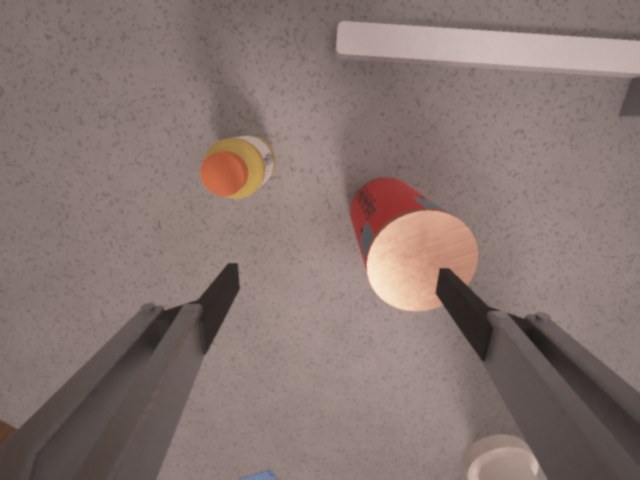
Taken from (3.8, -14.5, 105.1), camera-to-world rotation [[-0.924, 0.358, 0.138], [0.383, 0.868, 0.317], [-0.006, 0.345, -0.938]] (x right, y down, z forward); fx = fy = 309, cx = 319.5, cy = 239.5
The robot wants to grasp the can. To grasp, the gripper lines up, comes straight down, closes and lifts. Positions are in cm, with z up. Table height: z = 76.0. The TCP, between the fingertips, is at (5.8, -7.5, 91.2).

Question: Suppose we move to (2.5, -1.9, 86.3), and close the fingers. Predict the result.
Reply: It slips out as the fingers close.
